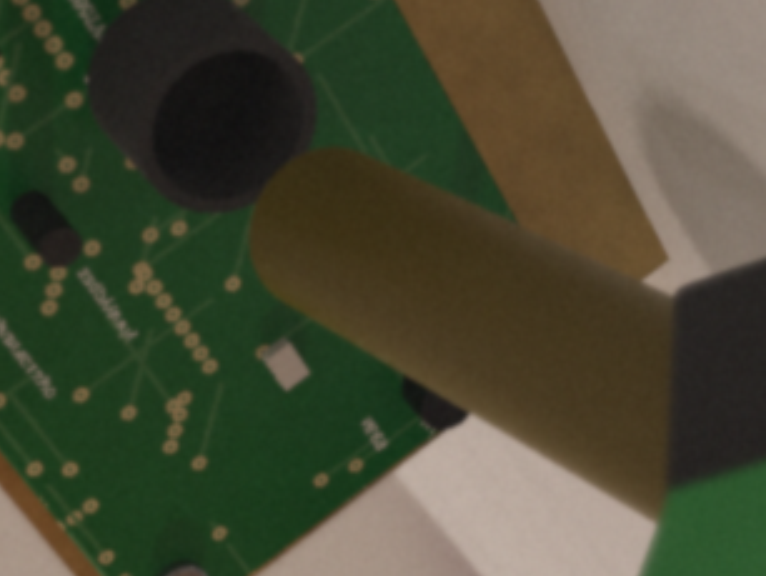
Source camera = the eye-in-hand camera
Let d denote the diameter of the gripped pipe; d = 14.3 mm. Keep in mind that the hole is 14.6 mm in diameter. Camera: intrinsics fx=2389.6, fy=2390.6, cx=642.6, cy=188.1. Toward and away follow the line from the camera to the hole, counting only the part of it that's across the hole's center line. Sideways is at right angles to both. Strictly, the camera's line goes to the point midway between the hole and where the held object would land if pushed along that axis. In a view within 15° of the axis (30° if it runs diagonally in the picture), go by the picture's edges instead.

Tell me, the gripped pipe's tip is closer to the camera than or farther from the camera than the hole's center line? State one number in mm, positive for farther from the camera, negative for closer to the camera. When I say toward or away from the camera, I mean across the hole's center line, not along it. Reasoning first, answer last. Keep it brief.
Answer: Tip at (325, 228), hole at (229, 125)
Gap along the axis ≈ 17.2 mm
Pushed straight in, it lands at (246, 149)
Its miss has a component of 29.1 px farther from the camera
Scale that way ≈ 9.36 px/mm
Offset = 29.1 / 9.36 = 3.1 mm
So: 3.1
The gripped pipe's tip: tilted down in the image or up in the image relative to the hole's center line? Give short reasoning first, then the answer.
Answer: Tip at (325, 228)
50 mm back along its center line: (660, 404)
If it were straight, that would be at (627, 526)
The difference has a component of 109.3 px up in the image
At about 14.5 px/mm, that's 109.3 / 14.5 = 7.5 mm
Its back end leans asin(7.5 / 50) = 9° that way, so its tip points down in the image
So: Down
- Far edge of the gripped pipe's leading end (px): (377, 277)
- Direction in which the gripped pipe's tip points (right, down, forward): [-0.57, -0.23, 0.79]
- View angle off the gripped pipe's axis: 31 degrees
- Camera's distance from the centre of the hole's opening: 21.8 cm
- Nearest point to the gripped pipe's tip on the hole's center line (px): (308, 203)
